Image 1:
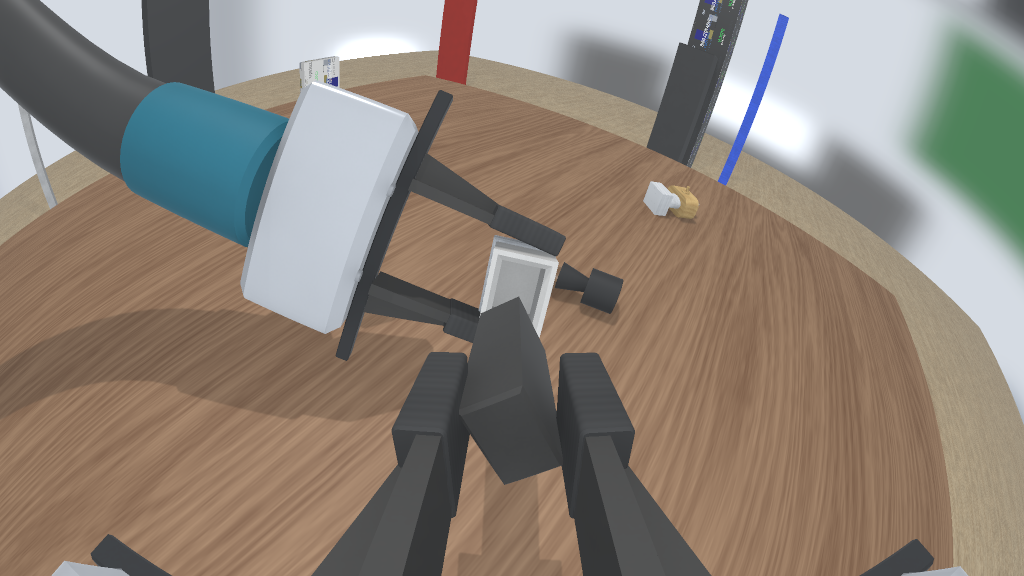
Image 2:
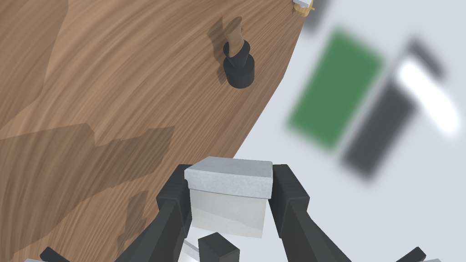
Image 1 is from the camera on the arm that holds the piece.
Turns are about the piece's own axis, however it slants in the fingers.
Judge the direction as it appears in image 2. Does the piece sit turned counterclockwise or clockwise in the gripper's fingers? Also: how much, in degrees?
25° clockwise
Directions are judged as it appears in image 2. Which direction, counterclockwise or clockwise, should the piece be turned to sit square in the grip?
Counterclockwise
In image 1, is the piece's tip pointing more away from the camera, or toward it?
Away
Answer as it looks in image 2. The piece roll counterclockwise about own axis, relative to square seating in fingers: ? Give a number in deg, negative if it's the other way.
-25
